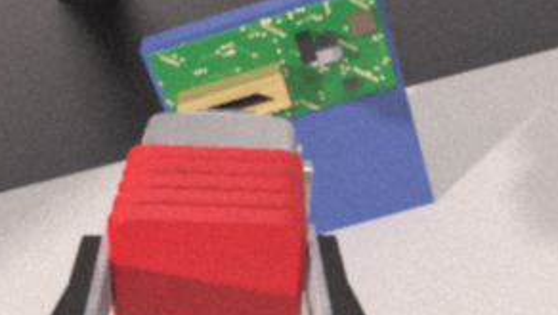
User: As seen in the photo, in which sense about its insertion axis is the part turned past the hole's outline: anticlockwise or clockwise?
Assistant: clockwise

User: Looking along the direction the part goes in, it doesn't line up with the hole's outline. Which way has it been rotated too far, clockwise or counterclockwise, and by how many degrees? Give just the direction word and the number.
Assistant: clockwise 20

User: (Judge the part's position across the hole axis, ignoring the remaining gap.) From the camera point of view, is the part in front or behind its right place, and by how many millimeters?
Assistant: In front, 11.5 mm

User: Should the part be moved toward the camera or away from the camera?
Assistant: away from the camera

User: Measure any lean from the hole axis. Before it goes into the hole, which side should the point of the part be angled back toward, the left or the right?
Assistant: It should be angled back toward the left.

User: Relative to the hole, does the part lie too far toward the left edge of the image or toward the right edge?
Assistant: It lies too far toward the left edge.
